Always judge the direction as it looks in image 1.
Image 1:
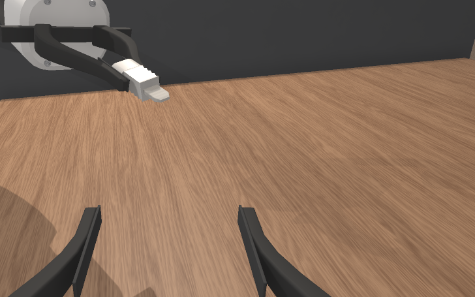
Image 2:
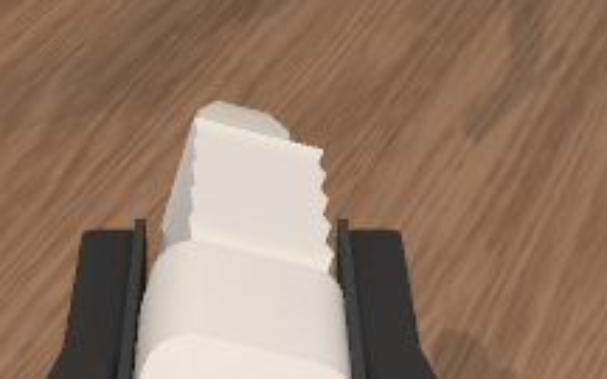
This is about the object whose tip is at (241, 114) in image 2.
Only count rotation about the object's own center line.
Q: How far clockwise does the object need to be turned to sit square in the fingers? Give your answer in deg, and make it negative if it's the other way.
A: 15.8
